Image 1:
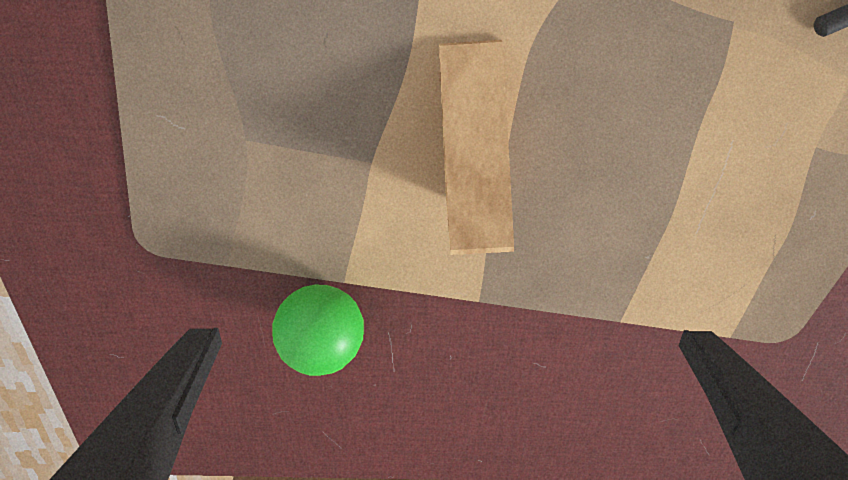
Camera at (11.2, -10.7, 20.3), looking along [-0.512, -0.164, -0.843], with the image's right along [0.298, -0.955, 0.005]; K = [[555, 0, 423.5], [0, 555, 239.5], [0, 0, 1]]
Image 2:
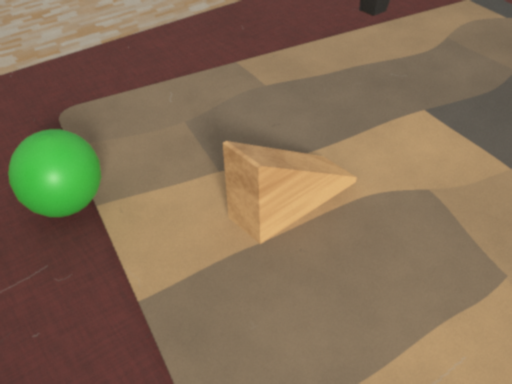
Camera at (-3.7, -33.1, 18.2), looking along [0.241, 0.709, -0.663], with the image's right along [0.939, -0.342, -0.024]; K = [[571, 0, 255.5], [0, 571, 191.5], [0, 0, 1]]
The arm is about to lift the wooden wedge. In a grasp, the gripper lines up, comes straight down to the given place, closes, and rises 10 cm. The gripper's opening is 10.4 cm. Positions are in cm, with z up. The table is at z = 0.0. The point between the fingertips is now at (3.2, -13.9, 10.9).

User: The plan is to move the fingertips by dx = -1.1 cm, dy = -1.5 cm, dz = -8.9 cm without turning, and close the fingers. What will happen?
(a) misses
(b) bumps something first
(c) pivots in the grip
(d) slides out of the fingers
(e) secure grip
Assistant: e

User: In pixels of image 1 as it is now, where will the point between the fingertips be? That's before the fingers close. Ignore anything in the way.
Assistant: (467, 203)

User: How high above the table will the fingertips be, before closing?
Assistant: 2.0 cm

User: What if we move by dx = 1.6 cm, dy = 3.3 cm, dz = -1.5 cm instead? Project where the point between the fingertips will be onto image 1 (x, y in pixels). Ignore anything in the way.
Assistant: (331, 207)

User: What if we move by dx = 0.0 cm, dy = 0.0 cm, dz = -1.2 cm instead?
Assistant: (449, 302)
